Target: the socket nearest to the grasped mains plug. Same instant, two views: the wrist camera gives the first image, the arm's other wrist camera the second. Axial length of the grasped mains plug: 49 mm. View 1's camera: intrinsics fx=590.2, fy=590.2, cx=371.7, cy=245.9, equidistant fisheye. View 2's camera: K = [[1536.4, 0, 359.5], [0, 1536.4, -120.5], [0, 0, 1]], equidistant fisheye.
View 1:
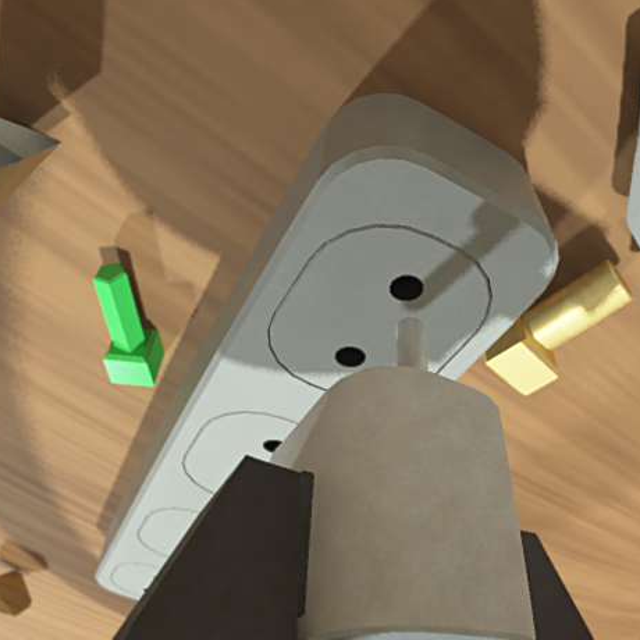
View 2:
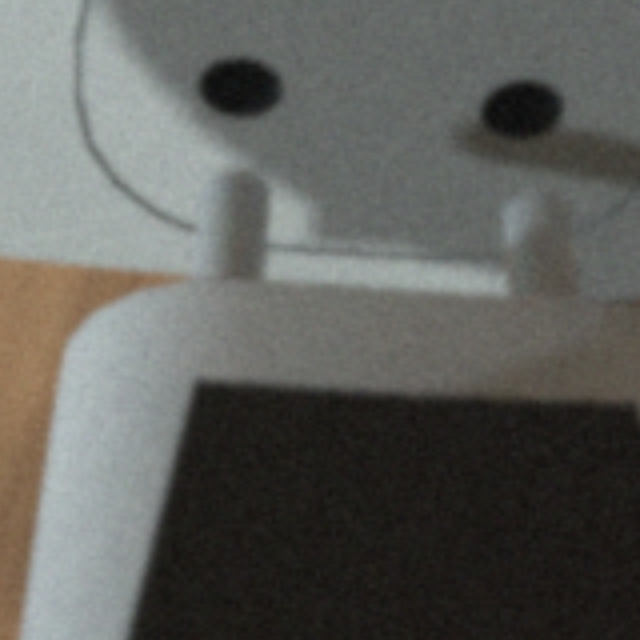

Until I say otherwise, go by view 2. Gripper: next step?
It's lined up and straight, so guide it straight in.
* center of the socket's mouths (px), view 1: (376, 324)
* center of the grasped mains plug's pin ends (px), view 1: (377, 362)
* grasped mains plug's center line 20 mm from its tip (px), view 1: (378, 467)
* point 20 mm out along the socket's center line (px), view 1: (377, 417)
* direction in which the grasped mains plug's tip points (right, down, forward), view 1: [0.00, -0.59, 0.81]
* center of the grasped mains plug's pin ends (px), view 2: (387, 199)
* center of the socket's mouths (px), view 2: (382, 100)
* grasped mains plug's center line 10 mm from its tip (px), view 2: (389, 326)
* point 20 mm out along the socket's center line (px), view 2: (386, 341)
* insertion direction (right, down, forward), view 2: [0.00, -0.59, 0.81]
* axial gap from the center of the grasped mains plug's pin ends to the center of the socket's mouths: 9 mm
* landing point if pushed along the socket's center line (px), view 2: (385, 100)
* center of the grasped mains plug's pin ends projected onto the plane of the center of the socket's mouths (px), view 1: (377, 323)
